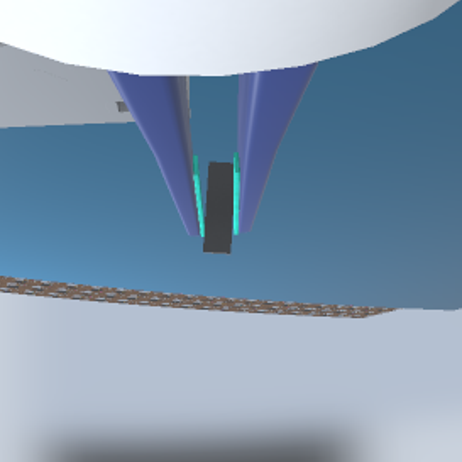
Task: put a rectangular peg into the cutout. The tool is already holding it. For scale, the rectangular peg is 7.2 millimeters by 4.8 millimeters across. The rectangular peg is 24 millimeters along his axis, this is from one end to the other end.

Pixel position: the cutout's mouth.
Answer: (134, 106)
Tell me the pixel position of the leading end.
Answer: (222, 163)
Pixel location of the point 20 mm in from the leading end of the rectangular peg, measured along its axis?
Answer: (217, 238)
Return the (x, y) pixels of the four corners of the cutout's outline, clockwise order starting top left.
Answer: (116, 102), (150, 100), (152, 110), (119, 111)
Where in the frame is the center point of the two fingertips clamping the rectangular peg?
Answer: (219, 227)
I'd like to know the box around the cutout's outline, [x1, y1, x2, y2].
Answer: [116, 100, 152, 111]
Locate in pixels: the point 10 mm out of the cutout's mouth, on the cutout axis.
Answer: (133, 147)
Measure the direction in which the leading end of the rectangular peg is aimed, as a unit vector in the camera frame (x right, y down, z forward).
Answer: [0.05, -0.98, 0.17]
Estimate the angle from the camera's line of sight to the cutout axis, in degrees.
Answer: 64°
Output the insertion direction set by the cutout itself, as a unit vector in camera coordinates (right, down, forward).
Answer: [-0.06, -0.94, 0.34]
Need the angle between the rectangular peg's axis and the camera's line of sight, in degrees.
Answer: 80°
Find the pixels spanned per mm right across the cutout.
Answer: 4.4
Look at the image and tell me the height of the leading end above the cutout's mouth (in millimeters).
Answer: 1.9 mm
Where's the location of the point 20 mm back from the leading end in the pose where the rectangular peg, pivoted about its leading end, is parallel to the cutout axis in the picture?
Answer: (225, 236)
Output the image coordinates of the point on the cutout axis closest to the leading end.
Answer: (134, 114)
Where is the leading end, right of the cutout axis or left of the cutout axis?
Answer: right
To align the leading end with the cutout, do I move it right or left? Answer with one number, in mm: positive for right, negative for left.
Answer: -21.3
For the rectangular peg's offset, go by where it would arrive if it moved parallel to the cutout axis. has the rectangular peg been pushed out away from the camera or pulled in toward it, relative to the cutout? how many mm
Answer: pushed out away from the camera, 31.5 mm
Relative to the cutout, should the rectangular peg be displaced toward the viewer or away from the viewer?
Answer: Toward the viewer
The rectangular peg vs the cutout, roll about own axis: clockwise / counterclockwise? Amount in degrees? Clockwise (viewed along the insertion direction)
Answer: Hard to tell from this view: probably between 19° clockwise and 9° counterclockwise. A closer look or another angle would help.
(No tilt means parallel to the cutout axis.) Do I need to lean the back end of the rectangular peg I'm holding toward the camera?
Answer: Yes.
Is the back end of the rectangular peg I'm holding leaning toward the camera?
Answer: No.
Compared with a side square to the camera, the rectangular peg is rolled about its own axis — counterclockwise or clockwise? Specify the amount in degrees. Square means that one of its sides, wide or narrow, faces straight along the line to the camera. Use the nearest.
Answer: Can't tell exactly from this view: somewhere between 16° clockwise and 12° counterclockwise. I'd look again from closer, or from another side.
